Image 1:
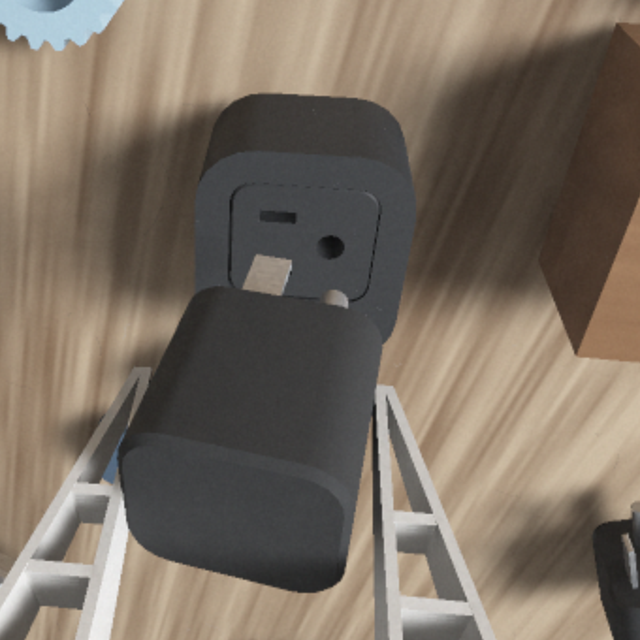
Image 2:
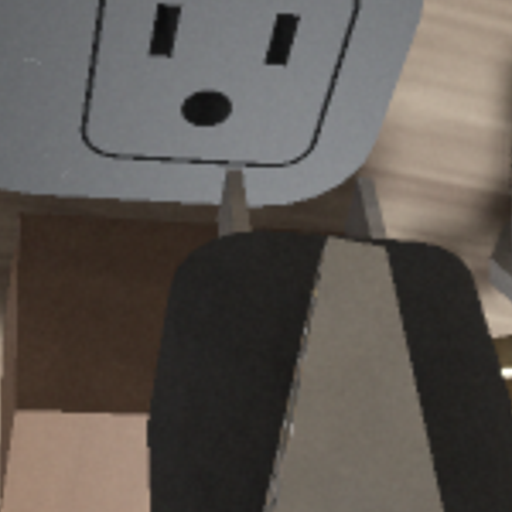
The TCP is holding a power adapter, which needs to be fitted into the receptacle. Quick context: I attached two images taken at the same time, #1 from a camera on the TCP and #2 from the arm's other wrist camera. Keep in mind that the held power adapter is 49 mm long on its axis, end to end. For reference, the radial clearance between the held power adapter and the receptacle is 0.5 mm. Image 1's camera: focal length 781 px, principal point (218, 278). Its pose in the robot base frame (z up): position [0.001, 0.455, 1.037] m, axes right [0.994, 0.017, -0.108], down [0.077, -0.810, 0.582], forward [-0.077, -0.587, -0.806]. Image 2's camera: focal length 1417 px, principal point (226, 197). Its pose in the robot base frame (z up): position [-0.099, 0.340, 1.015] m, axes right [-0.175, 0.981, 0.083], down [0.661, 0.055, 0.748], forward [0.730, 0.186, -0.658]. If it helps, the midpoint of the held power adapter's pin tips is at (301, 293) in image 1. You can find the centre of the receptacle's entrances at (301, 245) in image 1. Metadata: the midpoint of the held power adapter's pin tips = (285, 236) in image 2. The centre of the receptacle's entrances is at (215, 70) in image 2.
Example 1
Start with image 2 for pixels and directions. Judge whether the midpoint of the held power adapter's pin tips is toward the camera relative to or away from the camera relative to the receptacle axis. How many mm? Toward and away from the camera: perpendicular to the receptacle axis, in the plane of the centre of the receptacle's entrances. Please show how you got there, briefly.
Image 2: tip at (285, 236), receptacle at (215, 70)
Image 1: tip at (301, 293), receptacle at (301, 245)
Let g be the gap along the axis, d the offset away from image 2's camera, and s the offset to the right in image 2
s ≈ 4.9 mm
In image 2 it looks 17.0 mm out along the axis: 0.69 g + 0.72 d - 0.02 s = 17.0
In image 1 it looks 0.4 mm across the axis (right is positive): 0.97 d - 0.23 s = 0.4
Solving: g = 23.1 mm, d = 1.6 mm
Answer: away, 1.6 mm

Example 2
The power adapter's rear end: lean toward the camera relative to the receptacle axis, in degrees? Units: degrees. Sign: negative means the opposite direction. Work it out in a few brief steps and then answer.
Tip at (285, 236)
10 mm back along its center line: (296, 306)
If it were straight, that would be at (296, 318)
The difference has a component of 10.6 px toward the camera
At about 6.33 px/mm, that's 10.6 / 6.33 = 1.7 mm
Its rear end leans asin(1.7 / 10) = 10° that way, so its tip points away from the camera
Answer: 10
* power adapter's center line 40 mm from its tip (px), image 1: (246, 470)
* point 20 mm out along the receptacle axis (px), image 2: (231, 209)
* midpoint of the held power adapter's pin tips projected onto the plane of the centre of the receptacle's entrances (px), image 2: (261, 75)
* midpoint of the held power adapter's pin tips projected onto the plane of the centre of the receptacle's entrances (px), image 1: (304, 223)

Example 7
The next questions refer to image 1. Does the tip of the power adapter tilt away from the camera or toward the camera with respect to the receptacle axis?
toward

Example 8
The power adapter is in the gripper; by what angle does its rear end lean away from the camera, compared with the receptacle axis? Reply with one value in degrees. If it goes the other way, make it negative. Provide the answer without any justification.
2
